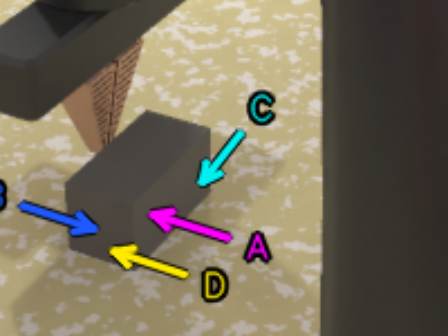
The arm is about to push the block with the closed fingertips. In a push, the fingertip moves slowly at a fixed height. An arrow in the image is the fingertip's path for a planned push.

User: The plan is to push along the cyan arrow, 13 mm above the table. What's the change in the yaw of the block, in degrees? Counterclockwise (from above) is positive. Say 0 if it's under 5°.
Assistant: -11
